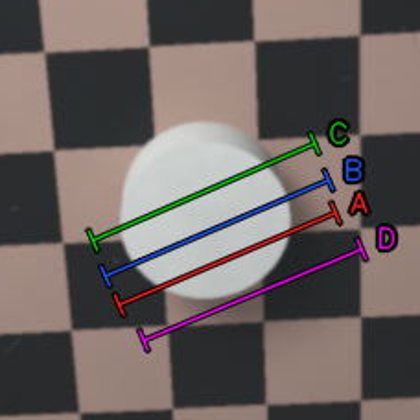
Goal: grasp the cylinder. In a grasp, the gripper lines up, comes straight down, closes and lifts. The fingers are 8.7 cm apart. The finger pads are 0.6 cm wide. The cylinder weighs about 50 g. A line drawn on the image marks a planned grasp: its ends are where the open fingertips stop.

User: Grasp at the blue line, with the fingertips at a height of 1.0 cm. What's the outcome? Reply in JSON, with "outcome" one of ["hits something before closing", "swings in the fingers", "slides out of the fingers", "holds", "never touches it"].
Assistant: {"outcome": "holds"}
